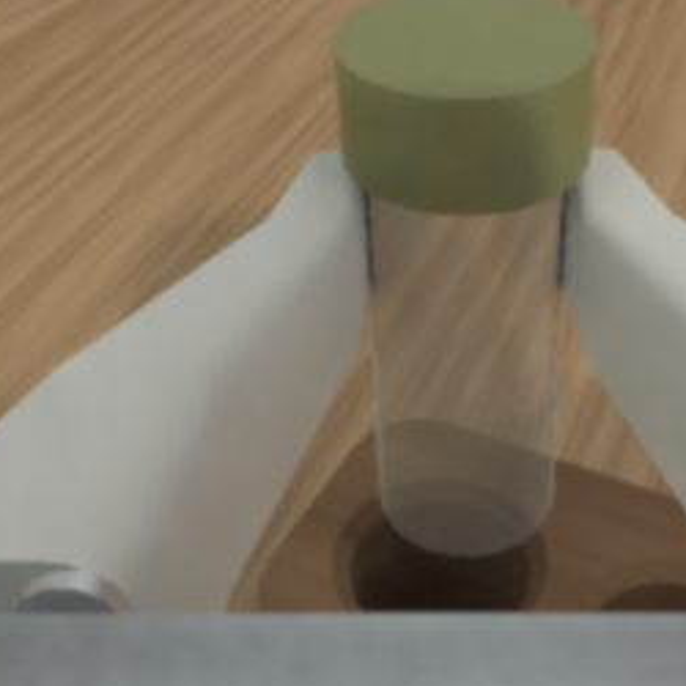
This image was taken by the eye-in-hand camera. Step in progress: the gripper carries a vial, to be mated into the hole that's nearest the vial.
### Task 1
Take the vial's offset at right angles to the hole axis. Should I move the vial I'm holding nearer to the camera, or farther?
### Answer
I should move it nearer.

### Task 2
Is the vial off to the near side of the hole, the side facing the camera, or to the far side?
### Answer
far

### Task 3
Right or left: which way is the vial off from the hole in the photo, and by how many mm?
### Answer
Right, 3.3 mm

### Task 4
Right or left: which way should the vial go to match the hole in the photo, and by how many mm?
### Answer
Left, 3.3 mm

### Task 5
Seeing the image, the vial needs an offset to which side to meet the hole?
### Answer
The left
